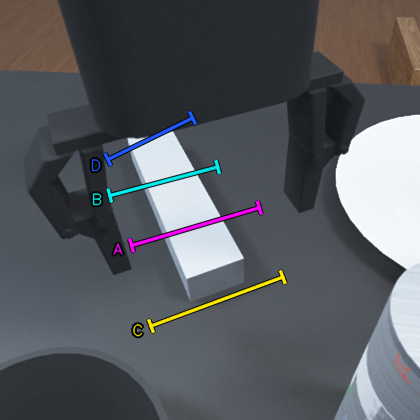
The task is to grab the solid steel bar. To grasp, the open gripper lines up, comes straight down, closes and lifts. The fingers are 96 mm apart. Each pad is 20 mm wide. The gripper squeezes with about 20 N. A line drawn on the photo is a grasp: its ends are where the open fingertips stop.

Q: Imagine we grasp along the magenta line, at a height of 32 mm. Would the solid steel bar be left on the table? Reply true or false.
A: true
